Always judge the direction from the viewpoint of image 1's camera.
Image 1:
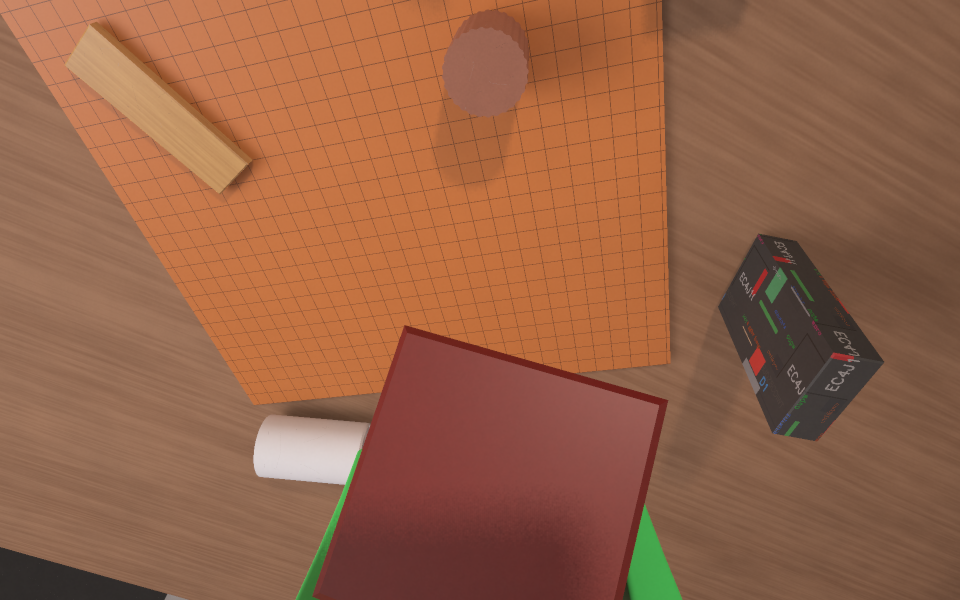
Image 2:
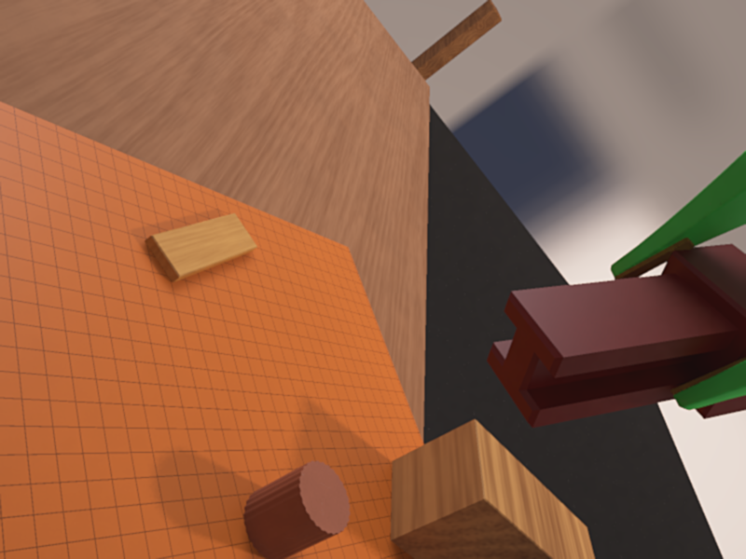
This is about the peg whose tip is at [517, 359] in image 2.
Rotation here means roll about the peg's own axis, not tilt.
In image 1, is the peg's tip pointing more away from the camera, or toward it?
Away
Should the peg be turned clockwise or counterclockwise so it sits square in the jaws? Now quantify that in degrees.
Counterclockwise, 18°
